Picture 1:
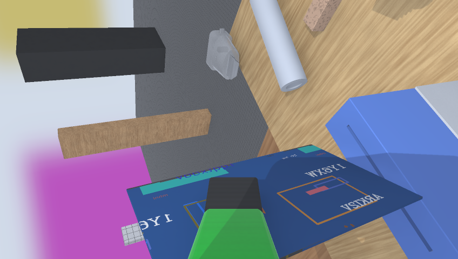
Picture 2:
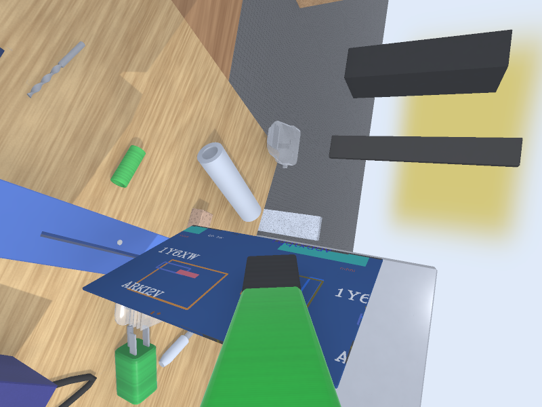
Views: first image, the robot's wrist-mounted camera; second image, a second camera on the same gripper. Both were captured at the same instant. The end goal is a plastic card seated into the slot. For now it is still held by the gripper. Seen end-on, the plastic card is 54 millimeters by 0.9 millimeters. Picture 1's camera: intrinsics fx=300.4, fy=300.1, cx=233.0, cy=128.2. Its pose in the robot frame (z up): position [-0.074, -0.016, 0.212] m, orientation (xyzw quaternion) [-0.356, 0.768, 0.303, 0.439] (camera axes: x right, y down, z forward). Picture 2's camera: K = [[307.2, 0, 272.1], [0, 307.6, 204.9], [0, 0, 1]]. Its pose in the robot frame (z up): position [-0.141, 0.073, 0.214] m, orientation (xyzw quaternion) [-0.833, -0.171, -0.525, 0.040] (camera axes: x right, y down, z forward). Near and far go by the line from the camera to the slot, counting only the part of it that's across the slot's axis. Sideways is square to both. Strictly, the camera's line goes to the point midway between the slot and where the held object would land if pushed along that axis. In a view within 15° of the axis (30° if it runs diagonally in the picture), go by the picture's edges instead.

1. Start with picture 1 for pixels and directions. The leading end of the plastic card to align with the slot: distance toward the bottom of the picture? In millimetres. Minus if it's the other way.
8.9
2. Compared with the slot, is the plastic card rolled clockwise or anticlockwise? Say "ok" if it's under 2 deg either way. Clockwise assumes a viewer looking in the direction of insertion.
Anticlockwise
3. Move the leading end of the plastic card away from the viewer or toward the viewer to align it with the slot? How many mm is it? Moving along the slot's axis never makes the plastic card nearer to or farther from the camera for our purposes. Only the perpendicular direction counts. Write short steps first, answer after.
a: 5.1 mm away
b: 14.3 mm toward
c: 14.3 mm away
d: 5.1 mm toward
Picture 1: tip at (356, 166), slot at (384, 181)
Picture 2: tip at (147, 251), slot at (115, 251)
Let g be the gap along the axis, d the offset away from picture 1's camera, and s the offset downward in picture 1
s ≈ -8.9 mm
In picture 1 it looks 7.0 mm out along the axis: 0.66 g + 0.75 d + 0.04 s = 7.0
In picture 2 it looks -3.2 mm across the axis (down is positive): -0.98 d - 0.2 s = -3.2
Solving: g = 5.4 mm, d = 5.1 mm
Answer: d
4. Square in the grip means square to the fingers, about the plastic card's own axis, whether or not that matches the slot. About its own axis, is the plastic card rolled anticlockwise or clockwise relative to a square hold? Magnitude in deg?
1 deg anticlockwise
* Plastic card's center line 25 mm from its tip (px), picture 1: (309, 181)
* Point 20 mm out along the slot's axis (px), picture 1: (347, 194)
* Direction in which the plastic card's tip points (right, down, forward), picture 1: [0.88, -0.16, 0.44]
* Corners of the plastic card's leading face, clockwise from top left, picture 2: (85, 285), (190, 225), (191, 227), (86, 287)
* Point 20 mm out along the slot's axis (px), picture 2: (153, 261)
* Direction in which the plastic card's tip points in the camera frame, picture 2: [-0.88, -0.11, 0.46]
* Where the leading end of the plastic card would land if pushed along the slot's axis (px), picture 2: (138, 249)
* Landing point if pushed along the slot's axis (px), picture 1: (366, 163)
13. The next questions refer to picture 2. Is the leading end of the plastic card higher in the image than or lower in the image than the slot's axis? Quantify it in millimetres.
3.1 mm higher
